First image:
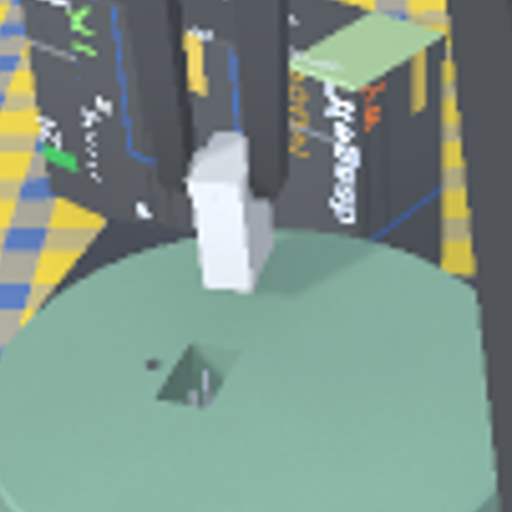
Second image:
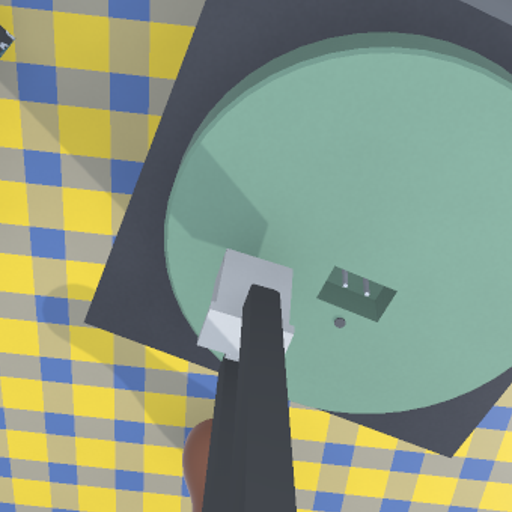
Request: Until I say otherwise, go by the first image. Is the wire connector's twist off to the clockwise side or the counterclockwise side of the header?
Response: counterclockwise
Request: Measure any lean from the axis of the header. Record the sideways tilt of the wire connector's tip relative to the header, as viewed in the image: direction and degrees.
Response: Right, 2.0°
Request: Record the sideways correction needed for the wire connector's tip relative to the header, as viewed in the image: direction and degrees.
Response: Left, 2.0°
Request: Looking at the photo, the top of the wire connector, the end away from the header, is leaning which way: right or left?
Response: left
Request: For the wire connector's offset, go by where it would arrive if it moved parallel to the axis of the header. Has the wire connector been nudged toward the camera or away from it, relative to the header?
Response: Away from it
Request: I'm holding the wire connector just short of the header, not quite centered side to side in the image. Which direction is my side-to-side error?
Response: Rightward.
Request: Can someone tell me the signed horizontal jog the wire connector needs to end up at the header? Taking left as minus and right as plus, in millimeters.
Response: -6.7 mm
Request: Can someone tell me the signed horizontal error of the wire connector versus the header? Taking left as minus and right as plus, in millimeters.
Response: +6.7 mm
